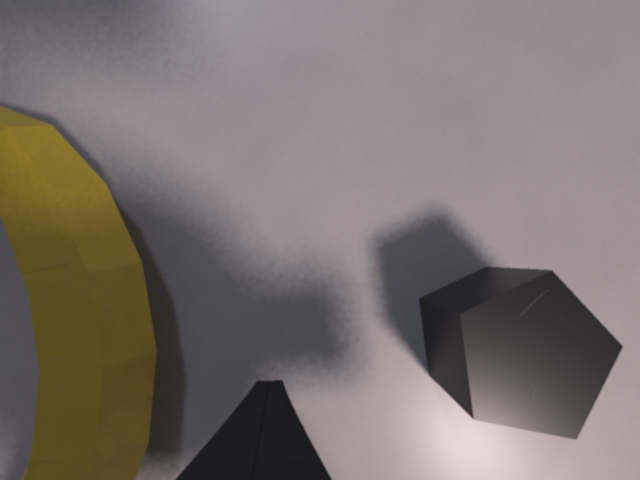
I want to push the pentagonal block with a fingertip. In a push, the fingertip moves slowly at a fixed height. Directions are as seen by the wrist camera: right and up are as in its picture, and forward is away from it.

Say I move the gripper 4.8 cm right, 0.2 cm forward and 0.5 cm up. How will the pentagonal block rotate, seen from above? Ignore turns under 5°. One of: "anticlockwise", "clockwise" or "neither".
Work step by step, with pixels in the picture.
The push goes from [270, 387] to [462, 365].
In the picture, it goes mostly right.
The center of mass is at [501, 341]. Projected to the push's height, it's at [497, 340].
The push's line passes below the center of mass.
Pushing right, below the center of mass, turns it counterclockwise.
Answer: anticlockwise

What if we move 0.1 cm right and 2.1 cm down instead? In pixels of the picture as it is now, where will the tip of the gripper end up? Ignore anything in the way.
[273, 474]
